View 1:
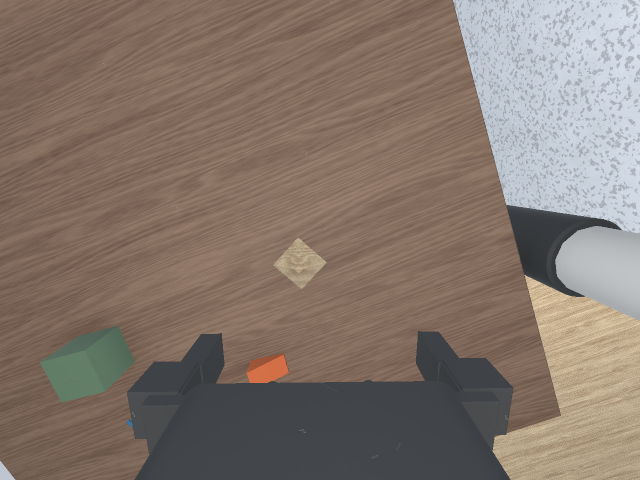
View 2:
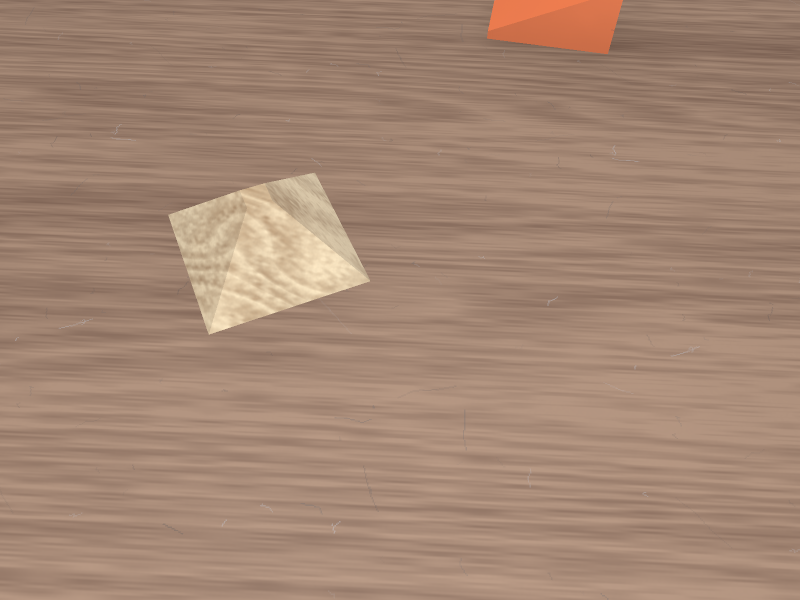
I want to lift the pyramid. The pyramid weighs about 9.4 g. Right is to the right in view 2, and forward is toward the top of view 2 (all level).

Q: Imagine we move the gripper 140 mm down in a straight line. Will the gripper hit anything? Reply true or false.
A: false
